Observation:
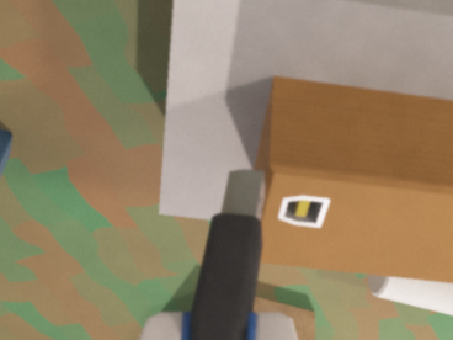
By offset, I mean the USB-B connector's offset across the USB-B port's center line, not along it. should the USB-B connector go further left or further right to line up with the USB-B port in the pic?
further right
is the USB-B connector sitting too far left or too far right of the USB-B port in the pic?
too far left
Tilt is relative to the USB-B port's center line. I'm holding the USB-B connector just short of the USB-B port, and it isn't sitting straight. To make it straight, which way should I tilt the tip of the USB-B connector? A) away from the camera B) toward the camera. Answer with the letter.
A
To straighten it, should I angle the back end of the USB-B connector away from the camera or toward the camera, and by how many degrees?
Toward the camera, 3 degrees
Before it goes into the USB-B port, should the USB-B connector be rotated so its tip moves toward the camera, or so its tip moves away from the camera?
It should be rotated so its tip moves away from the camera.
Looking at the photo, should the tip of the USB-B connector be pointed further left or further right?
It should be pointed further left.
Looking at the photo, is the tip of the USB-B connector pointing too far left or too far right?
It's pointing too far right.
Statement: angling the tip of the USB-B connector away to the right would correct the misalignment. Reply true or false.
false
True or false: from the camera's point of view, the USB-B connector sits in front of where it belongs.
True
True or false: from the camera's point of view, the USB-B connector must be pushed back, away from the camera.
True
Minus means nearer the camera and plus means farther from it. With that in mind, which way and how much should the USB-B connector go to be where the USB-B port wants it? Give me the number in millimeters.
+11 mm
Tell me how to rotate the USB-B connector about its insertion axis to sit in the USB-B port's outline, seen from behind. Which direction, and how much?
Clockwise, 10 degrees
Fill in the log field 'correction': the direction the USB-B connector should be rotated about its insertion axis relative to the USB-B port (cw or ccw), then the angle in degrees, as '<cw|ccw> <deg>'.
cw 10
